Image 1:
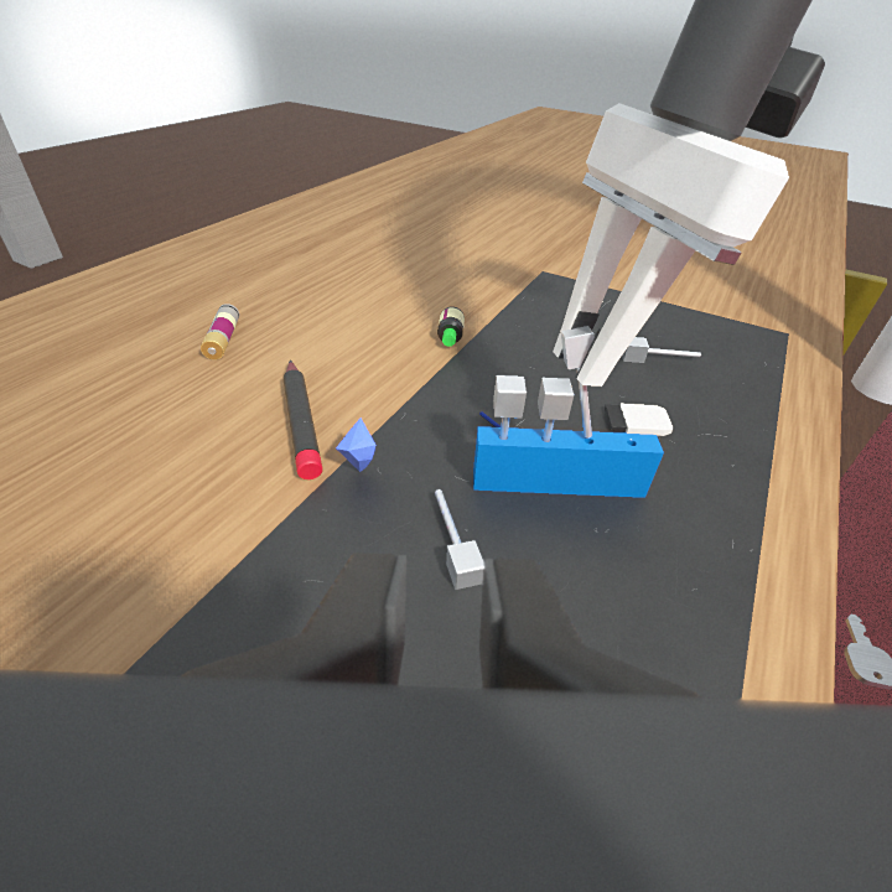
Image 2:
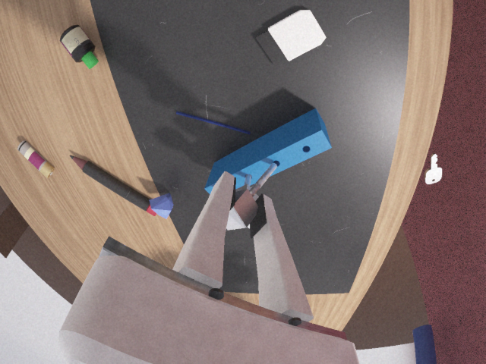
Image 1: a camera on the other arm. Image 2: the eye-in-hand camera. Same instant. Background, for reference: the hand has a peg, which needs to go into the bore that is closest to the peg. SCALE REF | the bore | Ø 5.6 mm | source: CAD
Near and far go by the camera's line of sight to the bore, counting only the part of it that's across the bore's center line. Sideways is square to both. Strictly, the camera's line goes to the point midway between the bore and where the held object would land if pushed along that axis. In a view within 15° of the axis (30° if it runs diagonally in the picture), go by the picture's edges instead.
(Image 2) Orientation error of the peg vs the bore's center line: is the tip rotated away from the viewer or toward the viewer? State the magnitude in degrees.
away, 4 deg
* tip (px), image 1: (588, 435)
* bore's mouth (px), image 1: (589, 440)
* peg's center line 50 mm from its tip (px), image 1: (579, 358)
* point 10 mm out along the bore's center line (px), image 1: (592, 428)
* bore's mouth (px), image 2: (276, 163)
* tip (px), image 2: (274, 165)
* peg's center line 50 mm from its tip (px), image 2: (242, 203)
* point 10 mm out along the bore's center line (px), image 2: (275, 171)
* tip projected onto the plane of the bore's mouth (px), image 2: (274, 163)
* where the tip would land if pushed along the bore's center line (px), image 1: (587, 439)
